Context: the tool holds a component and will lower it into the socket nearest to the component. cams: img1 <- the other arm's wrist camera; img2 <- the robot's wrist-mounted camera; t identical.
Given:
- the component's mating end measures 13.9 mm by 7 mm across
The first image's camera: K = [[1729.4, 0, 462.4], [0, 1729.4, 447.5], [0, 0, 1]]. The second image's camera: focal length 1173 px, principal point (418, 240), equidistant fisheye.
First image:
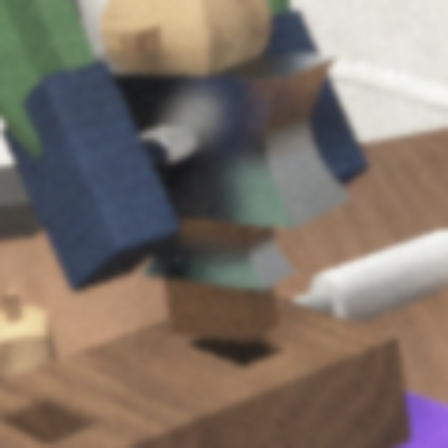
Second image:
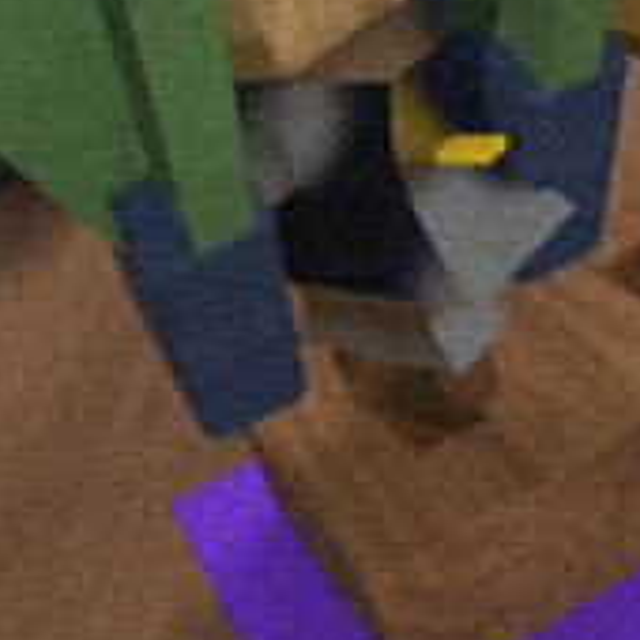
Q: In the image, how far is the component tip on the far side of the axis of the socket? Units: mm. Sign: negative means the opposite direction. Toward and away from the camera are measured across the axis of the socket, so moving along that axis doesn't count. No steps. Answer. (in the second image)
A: -2.8
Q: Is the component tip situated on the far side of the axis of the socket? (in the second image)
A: no
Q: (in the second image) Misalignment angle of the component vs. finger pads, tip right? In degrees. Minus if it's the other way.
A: 4
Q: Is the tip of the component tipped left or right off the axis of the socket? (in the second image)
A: right
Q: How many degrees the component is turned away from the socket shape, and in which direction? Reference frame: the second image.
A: 25° counterclockwise
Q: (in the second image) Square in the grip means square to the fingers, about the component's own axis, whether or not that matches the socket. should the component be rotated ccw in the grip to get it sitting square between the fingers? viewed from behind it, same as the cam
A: no
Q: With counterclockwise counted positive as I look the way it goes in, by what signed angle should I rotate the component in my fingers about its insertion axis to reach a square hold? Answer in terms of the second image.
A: -24°
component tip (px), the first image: (224, 330)
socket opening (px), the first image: (238, 345)
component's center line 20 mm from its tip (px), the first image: (208, 195)
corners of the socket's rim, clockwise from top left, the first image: (189, 343), (233, 327), (288, 348), (243, 365)
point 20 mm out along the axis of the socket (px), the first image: (212, 212)
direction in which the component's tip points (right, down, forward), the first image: [0.06, 0.92, 0.40]
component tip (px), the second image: (428, 400)
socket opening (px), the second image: (419, 402)
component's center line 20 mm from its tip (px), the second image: (358, 228)
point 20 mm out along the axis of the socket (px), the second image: (363, 231)
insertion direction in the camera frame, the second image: [0.26, 0.86, 0.44]
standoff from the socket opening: 1.8 mm
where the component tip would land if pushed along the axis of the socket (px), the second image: (432, 414)
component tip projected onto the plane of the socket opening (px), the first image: (227, 341)
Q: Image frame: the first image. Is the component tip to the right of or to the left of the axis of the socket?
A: left
